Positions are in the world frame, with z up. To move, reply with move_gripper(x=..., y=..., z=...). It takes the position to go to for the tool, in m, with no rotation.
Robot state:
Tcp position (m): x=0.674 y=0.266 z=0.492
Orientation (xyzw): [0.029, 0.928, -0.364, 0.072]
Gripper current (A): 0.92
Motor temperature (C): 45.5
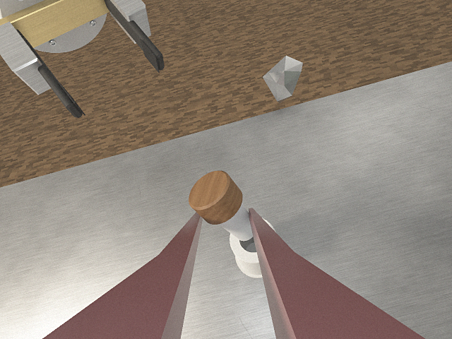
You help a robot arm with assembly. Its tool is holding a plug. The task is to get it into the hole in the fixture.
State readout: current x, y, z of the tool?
x=0.674 y=0.266 z=0.492
